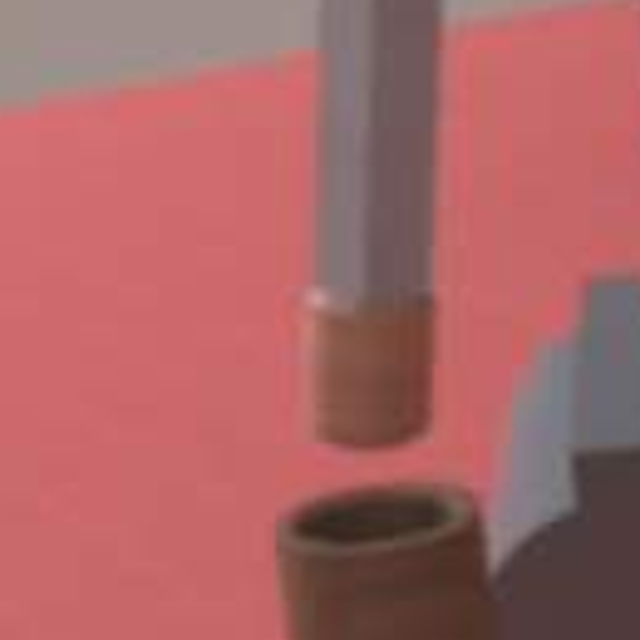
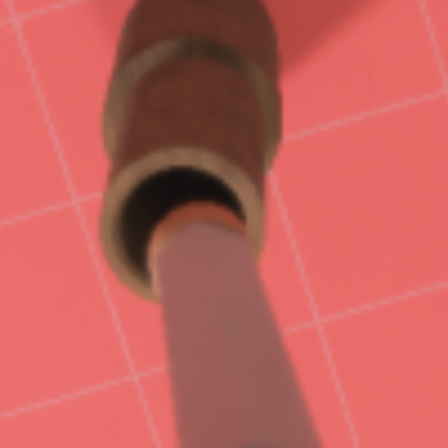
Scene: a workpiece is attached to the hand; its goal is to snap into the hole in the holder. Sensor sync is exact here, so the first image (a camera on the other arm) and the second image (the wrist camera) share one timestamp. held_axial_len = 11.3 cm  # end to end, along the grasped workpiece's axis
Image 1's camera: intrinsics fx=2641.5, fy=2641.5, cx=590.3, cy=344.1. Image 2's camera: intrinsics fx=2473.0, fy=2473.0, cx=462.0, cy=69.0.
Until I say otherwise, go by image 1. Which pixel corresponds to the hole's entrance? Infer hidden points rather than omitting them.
(377, 514)

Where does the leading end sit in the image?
(367, 434)

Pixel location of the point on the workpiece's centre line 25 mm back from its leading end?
(379, 94)

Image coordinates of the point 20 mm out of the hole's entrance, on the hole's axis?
(343, 251)

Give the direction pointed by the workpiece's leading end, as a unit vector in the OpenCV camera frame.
[-0.06, 0.96, 0.28]

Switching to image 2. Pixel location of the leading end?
(200, 252)

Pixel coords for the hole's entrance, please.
(182, 228)

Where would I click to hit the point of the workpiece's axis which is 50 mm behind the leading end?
(227, 363)

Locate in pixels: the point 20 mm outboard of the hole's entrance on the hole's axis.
(176, 296)

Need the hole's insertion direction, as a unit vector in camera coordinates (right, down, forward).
[-0.08, -0.23, 0.97]

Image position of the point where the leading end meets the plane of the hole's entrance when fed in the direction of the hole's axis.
(202, 230)

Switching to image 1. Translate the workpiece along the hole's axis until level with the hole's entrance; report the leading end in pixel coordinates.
(378, 522)

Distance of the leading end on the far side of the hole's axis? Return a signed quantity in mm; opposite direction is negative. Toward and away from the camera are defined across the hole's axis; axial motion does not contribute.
-1.8

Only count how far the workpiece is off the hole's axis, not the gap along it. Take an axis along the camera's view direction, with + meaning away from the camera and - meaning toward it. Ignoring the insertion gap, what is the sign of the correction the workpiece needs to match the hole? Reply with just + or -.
+

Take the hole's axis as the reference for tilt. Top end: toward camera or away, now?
toward

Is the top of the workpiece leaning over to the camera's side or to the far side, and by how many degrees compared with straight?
To the camera's side, 2 degrees.

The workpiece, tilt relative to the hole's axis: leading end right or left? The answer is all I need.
left

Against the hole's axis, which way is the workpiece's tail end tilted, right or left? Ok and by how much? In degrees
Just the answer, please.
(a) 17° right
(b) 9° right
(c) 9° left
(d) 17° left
b
